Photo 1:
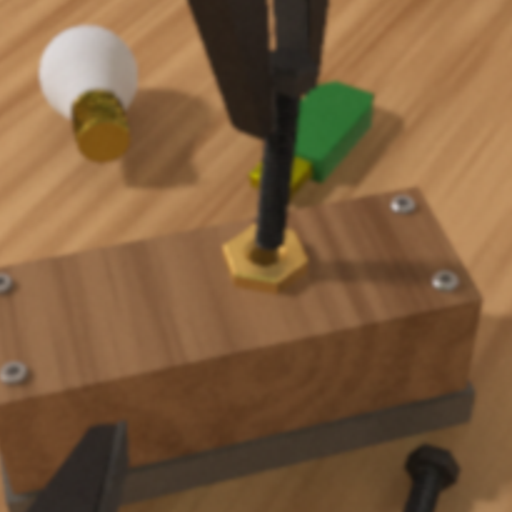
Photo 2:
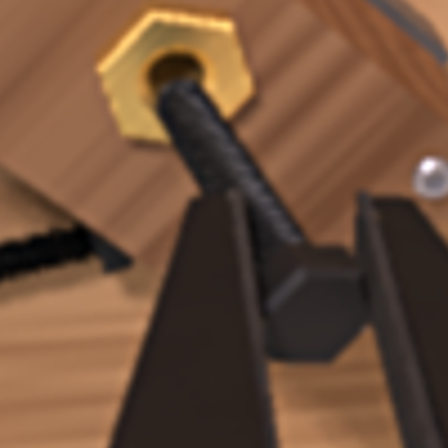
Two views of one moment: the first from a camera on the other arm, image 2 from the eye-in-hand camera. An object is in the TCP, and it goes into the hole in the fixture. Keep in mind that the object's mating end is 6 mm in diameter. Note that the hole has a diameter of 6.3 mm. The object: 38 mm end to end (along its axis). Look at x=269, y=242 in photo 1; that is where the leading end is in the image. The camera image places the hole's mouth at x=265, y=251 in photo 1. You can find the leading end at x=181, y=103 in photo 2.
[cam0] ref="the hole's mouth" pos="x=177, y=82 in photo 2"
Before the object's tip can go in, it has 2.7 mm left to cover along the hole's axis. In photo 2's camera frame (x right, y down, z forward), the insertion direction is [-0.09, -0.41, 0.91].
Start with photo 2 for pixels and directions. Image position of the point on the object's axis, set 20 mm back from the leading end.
x=246, y=206
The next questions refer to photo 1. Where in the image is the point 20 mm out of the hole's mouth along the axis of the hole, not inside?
x=264, y=169
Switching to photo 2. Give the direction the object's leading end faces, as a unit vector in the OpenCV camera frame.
[-0.25, -0.41, 0.88]
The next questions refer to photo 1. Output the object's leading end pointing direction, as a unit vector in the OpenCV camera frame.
[-0.09, 0.79, 0.61]
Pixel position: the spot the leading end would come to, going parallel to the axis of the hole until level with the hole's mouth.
x=269, y=252
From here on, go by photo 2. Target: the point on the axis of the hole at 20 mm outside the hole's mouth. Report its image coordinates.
x=205, y=184
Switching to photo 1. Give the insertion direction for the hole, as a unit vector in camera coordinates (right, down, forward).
[0.00, 0.70, 0.72]
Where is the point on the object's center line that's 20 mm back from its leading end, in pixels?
x=279, y=150
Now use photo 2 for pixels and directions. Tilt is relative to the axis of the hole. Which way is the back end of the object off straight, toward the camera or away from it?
Away from the camera, by 3°.
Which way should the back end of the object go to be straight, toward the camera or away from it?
Toward the camera, by 3°.
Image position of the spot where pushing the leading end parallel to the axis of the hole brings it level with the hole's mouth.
x=177, y=90
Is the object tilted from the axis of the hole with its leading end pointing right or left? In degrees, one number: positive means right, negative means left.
-9
